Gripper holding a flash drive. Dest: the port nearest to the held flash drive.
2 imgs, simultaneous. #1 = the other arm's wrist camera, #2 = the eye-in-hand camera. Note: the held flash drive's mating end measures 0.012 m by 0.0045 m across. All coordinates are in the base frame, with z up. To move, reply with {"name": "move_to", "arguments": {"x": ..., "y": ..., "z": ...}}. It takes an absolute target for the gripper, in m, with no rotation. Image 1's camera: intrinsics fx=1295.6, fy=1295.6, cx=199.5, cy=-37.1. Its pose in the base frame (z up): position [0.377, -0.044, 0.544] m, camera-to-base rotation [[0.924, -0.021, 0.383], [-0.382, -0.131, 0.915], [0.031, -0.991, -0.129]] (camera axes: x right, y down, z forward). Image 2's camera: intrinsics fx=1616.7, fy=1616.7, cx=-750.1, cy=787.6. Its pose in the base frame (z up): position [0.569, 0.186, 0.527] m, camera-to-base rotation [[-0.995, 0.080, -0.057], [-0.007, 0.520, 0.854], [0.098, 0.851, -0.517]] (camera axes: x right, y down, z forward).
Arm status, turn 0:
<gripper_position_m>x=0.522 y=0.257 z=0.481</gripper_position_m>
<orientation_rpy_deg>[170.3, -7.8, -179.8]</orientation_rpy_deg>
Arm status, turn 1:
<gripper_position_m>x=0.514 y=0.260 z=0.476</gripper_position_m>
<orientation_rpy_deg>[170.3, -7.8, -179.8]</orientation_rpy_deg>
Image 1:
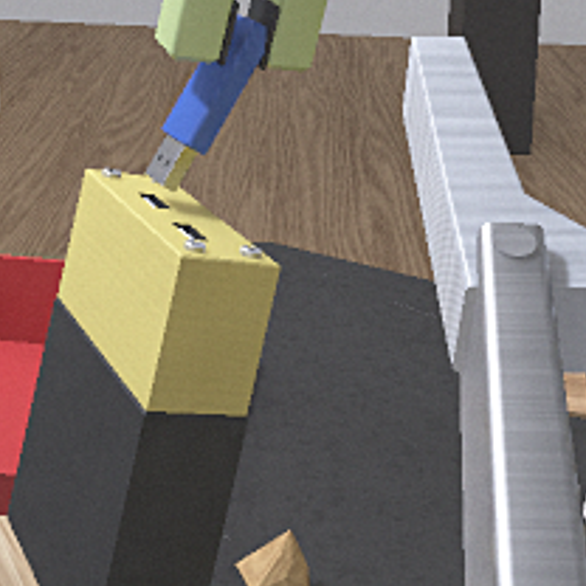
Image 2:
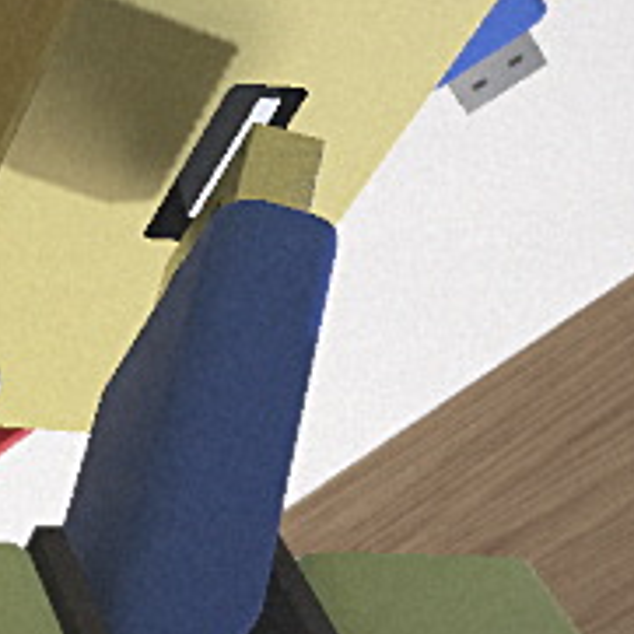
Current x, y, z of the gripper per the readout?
x=0.514 y=0.260 z=0.476

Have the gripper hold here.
{"name": "move_to", "arguments": {"x": 0.514, "y": 0.260, "z": 0.476}}
